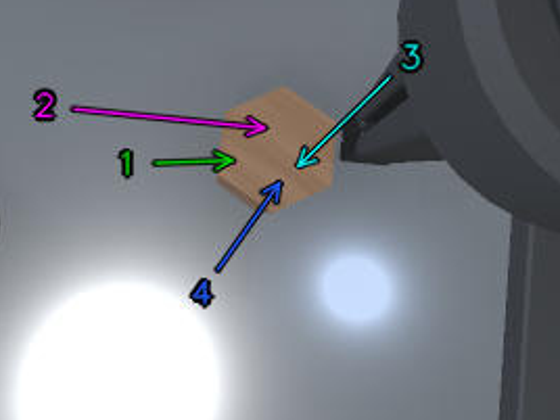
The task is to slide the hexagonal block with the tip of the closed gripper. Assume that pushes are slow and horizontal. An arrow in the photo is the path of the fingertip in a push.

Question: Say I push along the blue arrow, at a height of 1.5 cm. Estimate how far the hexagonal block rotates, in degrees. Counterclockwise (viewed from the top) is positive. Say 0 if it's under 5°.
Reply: 32

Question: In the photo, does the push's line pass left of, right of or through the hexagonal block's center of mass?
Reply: Right of it

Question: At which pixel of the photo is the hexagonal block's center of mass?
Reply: (270, 155)

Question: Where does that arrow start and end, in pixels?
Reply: From (217, 270) to (279, 183)
